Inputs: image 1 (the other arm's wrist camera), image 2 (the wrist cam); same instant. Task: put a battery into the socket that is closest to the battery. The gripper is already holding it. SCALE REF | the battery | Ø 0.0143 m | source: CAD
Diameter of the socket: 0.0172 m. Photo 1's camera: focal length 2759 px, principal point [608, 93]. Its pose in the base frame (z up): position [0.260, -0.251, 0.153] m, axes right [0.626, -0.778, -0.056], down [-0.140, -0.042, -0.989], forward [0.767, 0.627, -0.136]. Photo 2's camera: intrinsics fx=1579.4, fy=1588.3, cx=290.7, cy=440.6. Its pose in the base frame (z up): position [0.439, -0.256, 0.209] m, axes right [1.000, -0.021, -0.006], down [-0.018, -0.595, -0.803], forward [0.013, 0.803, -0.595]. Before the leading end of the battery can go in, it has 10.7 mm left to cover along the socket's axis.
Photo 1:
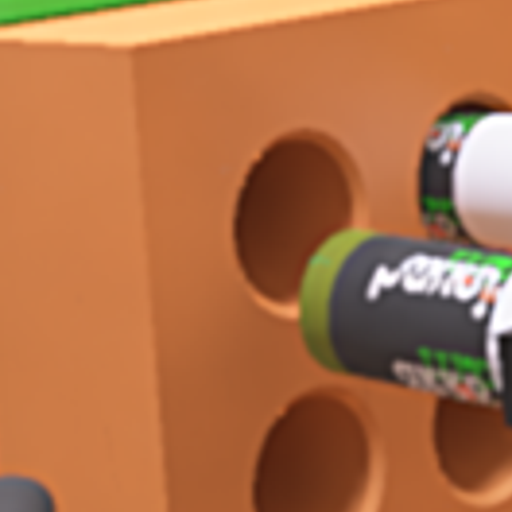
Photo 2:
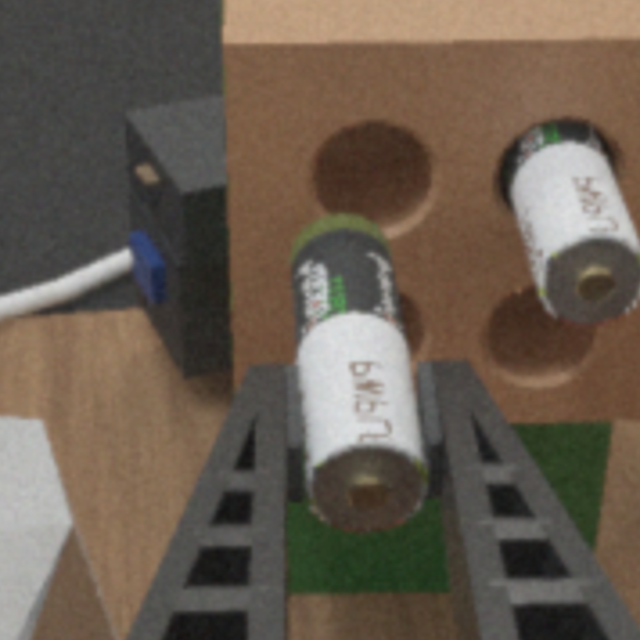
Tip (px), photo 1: [346, 300]
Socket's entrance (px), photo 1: [302, 223]
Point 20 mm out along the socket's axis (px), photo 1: [447, 237]
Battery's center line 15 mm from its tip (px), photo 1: [462, 321]
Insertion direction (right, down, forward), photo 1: [-0.78, -0.04, 0.63]
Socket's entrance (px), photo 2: [373, 181]
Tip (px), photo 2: [340, 256]
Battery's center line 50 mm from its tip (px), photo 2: [367, 489]
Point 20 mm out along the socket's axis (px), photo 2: [382, 251]
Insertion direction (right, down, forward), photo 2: [-0.02, -0.60, 0.80]
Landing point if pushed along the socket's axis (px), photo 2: [337, 219]
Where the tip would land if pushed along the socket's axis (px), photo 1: [270, 291]
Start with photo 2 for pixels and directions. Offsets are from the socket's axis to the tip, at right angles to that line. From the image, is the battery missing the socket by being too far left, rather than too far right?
Yes
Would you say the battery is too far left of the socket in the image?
Yes
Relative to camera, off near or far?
Far
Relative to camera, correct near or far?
Near
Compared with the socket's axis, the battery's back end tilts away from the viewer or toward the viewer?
Away
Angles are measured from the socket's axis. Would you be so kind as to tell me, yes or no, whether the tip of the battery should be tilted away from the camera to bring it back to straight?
Yes
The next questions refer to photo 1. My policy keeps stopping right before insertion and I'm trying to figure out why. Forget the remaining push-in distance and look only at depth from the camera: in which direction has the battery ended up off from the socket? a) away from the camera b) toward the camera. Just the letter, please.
b
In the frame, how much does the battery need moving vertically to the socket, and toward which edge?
7.2 mm, toward the top edge
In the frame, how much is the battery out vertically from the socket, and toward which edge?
7.2 mm, toward the bottom edge
